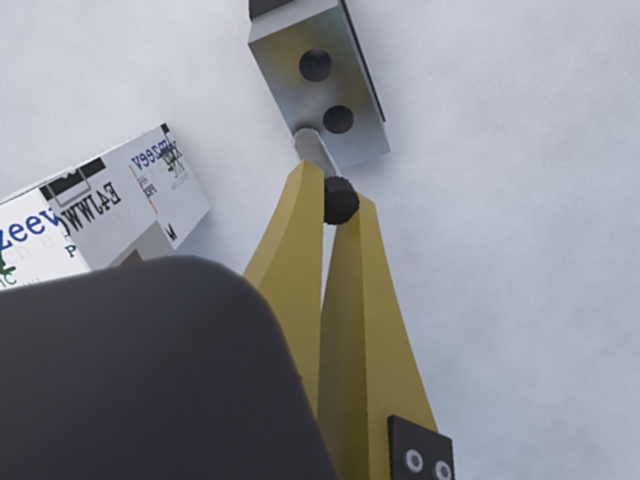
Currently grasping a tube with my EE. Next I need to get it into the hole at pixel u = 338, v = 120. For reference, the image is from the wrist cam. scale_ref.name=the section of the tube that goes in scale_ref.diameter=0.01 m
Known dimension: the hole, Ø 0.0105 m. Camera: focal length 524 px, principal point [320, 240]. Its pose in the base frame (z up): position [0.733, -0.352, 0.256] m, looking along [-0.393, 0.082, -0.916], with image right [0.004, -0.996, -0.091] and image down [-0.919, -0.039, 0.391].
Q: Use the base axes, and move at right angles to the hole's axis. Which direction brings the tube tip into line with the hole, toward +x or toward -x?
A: +x
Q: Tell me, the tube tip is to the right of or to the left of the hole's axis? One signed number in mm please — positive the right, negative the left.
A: -11.3
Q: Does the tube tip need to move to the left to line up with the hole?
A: no
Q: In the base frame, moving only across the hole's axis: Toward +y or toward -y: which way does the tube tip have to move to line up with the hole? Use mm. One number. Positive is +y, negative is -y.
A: -11.1
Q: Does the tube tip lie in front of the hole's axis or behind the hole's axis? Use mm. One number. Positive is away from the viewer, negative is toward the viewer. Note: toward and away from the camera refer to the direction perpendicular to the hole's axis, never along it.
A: 5.7
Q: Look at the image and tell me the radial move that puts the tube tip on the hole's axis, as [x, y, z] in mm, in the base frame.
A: [6.1, -11.1, 0.5]
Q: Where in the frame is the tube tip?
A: [305, 140]
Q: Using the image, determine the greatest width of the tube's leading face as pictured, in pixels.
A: 27 px
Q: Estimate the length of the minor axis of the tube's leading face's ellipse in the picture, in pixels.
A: 23 px
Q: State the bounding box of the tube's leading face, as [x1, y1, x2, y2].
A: [292, 128, 318, 152]
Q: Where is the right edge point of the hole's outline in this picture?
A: [354, 119]
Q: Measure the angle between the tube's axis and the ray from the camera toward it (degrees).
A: 31°
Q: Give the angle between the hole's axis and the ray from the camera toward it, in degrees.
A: 27°
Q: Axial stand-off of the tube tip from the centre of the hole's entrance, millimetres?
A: 2.2 mm
